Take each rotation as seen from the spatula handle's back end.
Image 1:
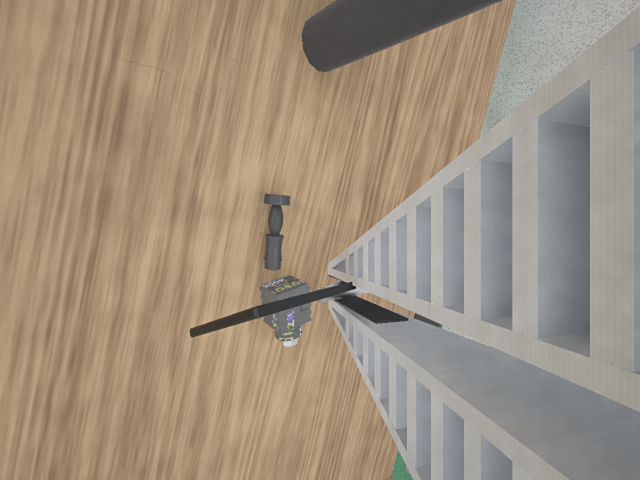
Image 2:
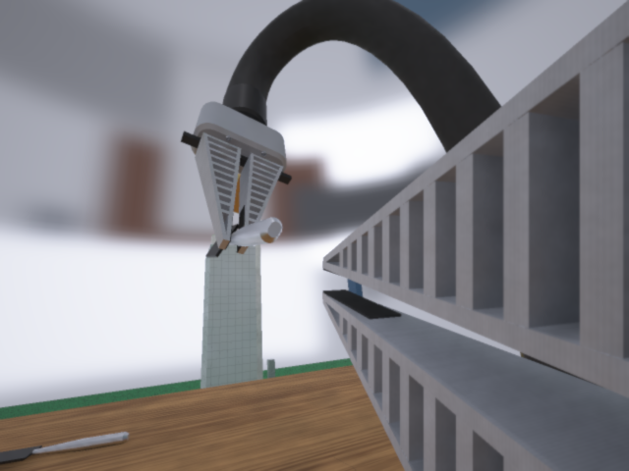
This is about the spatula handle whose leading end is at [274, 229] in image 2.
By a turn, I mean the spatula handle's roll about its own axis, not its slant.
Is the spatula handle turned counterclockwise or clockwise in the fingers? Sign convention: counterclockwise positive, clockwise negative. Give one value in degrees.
20
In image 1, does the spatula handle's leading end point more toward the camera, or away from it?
away
